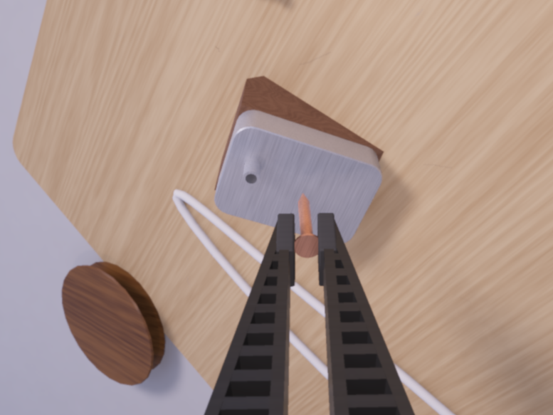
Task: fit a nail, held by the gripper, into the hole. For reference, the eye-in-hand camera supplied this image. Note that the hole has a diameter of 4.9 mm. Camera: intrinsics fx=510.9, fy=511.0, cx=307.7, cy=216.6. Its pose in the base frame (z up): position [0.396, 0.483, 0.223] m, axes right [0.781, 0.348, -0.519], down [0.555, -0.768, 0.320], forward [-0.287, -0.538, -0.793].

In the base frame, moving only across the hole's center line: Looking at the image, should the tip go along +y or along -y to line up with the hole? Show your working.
Move right ≈ -21.8 mm, along [0.79, 0.27, -0.55]
Move to the far side ≈ 1.2 mm, along [0.22, -0.96, -0.16]
y: -21.8 × 0.27 + 1.2 × -0.96 = -7.0 mm
Answer: -y

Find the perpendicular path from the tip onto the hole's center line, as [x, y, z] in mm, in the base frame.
[-16.9, -7.2, 11.9]

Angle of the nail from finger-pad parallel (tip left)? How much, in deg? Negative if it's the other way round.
+3

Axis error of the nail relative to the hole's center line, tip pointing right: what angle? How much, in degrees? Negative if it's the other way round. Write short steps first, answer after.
Tip at x=302, y=193
30 mm back along its center line: x=307, y=237
If it were straight, that would be at x=304, y=239
The difference has a component of 2.8 px right
At about 2.77 px/mm, that's 2.8 / 2.77 = 1.0 mm
Its back end leans asin(1.0 / 30) = 2° that way, so its tip points left
Answer: -2

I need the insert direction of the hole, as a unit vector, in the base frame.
[-0.57, 0.00, -0.82]

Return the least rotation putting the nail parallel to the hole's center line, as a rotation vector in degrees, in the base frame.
[2, -1, -1]

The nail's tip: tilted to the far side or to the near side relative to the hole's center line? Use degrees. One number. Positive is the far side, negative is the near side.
+1

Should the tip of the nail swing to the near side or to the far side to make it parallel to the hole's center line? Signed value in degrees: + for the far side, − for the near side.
-1
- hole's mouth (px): x=251, y=178
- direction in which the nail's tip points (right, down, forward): [-0.06, -0.56, 0.83]
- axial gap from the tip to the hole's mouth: 11.6 mm
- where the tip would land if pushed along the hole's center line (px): x=302, y=179
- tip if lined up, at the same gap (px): x=249, y=193
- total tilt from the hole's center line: 2°
